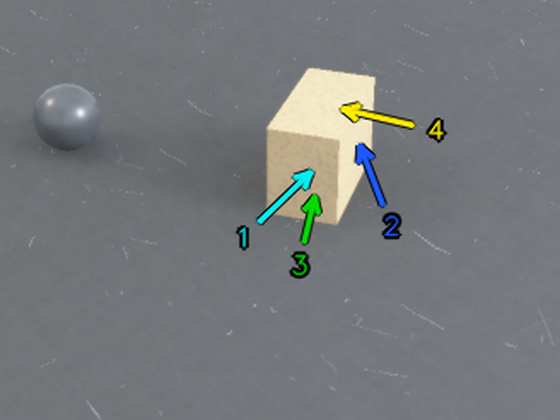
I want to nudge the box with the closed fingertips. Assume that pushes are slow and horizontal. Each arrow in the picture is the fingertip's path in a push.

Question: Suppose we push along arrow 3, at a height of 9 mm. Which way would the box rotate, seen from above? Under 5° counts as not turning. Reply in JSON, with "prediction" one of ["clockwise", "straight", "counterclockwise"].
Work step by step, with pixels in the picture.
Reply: The push goes from (304, 241) to (314, 197).
In the picture, it goes mostly up.
The center of mass is at (322, 143). Projected to the push's height, it's at (321, 169).
The push's line passes through the center of mass.
Pushing up, through the center of mass, slides it with almost no turn.
Answer: {"prediction": "straight"}
